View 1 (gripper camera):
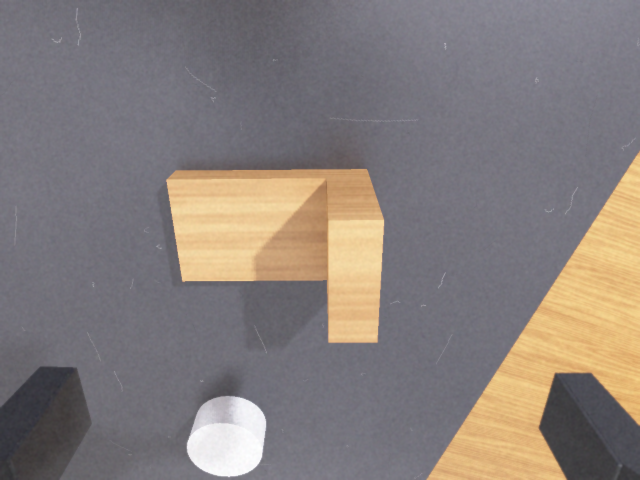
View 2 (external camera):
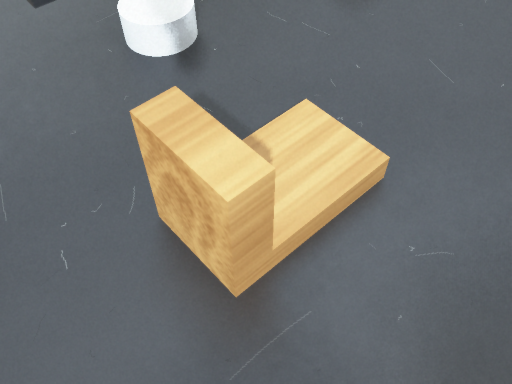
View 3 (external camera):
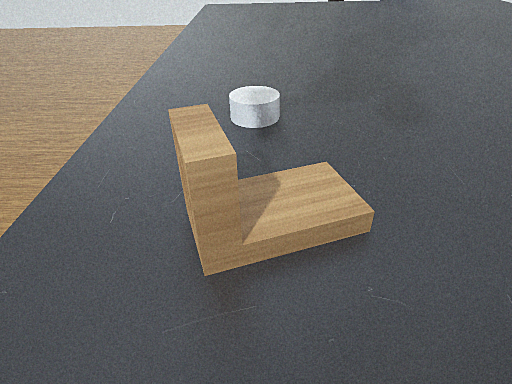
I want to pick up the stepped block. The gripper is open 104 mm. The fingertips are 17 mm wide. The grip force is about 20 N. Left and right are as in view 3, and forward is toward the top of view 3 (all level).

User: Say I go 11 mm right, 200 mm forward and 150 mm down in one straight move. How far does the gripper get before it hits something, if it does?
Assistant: All the way
